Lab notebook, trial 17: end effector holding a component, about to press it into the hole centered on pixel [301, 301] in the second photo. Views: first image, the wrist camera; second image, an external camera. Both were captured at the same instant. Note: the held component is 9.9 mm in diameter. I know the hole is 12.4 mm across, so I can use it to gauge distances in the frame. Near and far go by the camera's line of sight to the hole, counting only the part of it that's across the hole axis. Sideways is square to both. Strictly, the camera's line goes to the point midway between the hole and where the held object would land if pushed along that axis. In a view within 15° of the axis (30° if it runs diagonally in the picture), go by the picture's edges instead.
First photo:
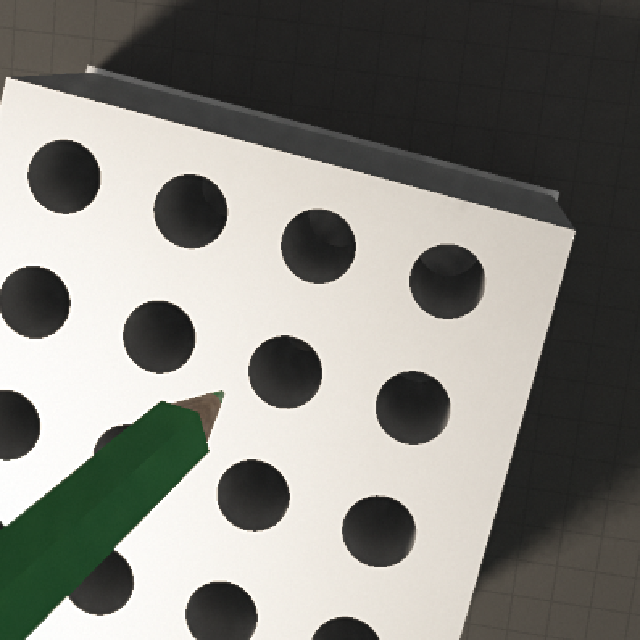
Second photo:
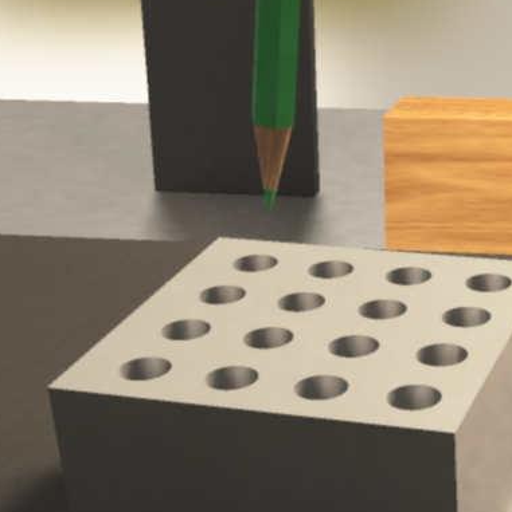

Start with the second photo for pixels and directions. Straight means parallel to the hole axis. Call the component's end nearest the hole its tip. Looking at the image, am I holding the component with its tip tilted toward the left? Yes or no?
Yes
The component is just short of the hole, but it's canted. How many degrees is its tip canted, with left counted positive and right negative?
+7°
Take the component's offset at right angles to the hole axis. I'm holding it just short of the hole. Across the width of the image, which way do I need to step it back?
To the right.
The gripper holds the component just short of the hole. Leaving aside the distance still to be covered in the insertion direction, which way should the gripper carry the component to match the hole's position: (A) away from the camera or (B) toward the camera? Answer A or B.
A
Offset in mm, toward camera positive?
26.2 mm
